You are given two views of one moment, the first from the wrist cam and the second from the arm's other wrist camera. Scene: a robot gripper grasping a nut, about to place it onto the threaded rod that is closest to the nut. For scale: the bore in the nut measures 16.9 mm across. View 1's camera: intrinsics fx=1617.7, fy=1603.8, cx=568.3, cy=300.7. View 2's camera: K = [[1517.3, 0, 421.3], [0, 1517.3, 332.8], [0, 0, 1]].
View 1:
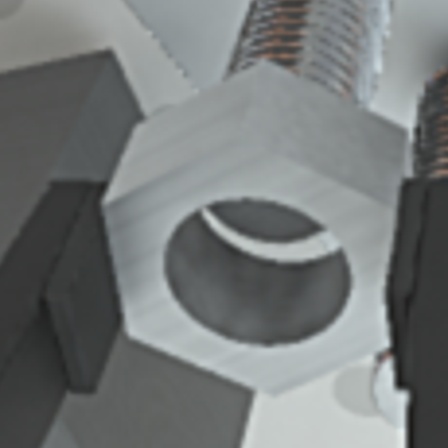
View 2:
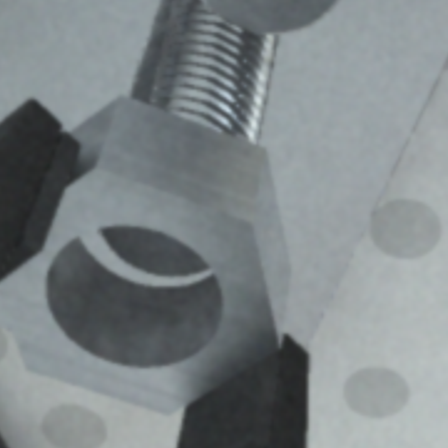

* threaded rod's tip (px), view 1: [271, 183]
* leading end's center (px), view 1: [281, 191]
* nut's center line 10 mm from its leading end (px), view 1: [264, 251]
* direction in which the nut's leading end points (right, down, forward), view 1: [0.02, -0.61, 0.79]
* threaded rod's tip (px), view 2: [166, 220]
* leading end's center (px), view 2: [156, 220]
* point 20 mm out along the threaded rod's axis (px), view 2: [135, 339]
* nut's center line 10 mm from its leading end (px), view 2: [140, 277]
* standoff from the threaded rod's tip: 1.4 mm
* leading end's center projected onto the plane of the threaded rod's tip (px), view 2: [158, 212]
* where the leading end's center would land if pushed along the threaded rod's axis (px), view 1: [283, 183]
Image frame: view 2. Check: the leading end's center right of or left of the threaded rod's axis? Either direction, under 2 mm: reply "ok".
ok
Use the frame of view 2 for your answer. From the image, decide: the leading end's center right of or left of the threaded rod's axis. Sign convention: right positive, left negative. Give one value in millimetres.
-1.0
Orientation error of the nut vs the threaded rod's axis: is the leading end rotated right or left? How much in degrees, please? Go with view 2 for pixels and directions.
0.0°
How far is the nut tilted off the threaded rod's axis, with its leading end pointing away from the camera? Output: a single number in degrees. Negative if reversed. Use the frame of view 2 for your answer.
0.0
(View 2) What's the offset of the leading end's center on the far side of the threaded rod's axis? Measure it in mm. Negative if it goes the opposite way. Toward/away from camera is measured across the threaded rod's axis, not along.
-0.6
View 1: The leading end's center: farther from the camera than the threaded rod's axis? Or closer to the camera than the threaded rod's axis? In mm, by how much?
closer, 0.5 mm
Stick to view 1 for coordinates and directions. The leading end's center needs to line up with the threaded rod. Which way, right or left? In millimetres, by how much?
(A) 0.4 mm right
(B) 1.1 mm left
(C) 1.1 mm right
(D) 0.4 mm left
B
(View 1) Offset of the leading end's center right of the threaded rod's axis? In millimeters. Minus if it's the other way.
1.1
